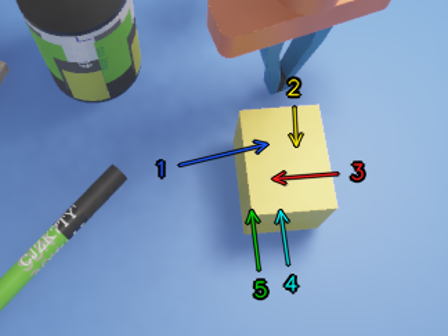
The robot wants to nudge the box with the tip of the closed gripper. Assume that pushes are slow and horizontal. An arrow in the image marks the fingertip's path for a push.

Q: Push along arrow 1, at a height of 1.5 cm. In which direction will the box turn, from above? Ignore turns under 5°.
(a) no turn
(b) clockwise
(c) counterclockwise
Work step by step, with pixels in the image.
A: The push goes from [179, 165] to [266, 144].
In the image, it goes mostly right.
The center of mass is at [280, 171]. Projected to the push's height, it's at [276, 178].
The push's line passes above the center of mass.
Pushing right, above the center of mass, turns it clockwise.
Answer: b
